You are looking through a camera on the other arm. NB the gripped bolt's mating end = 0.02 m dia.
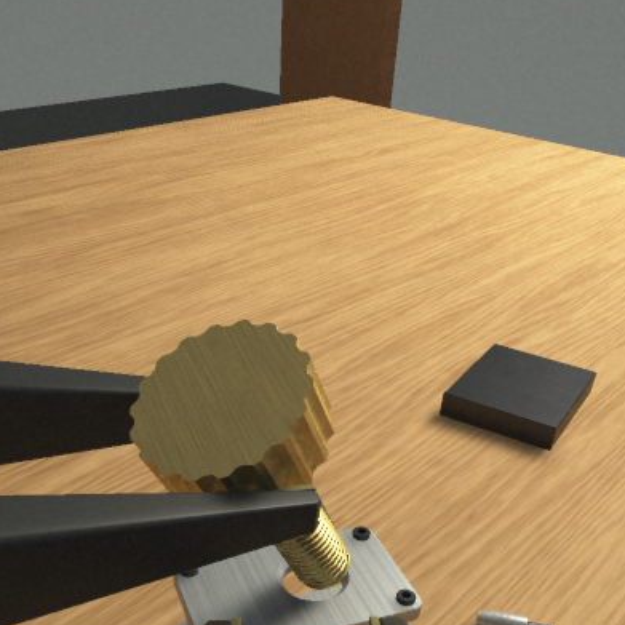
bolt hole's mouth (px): (312, 575)
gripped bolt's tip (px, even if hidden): (323, 565)
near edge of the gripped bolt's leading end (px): (324, 588)
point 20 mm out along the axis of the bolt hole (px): (316, 530)
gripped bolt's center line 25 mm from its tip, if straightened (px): (328, 507)
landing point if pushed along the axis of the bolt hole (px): (322, 575)
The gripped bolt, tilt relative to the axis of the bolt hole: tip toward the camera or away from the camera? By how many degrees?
away, 23.9 degrees
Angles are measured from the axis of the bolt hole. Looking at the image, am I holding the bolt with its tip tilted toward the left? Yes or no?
No
